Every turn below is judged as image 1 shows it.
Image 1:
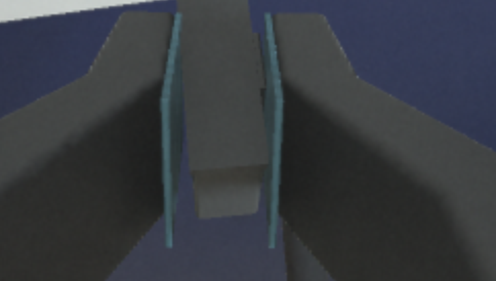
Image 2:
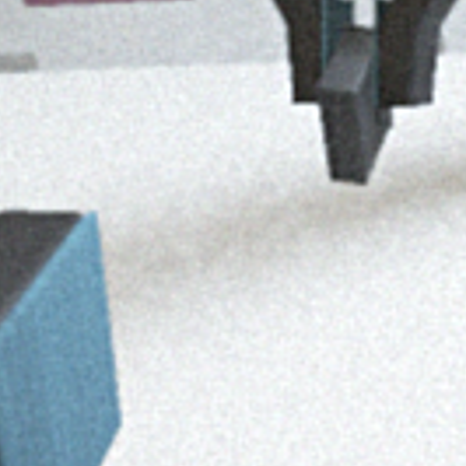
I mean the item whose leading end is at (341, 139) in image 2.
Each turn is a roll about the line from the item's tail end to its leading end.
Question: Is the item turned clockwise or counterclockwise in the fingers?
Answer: counterclockwise
